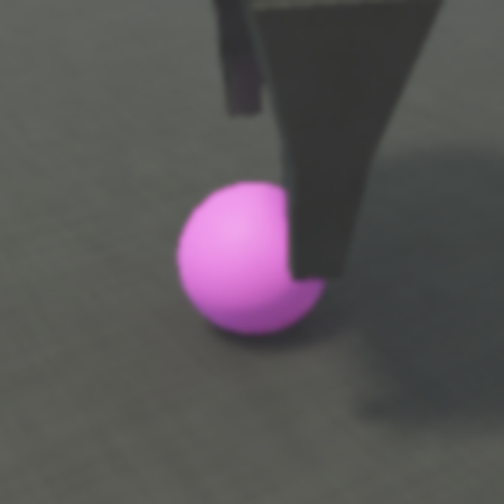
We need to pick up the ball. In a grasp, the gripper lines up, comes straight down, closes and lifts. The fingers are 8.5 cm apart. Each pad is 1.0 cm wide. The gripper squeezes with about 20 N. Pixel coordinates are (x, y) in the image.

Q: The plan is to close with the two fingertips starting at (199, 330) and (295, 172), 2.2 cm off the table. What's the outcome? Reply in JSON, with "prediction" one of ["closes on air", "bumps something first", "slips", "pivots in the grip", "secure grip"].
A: {"prediction": "secure grip"}
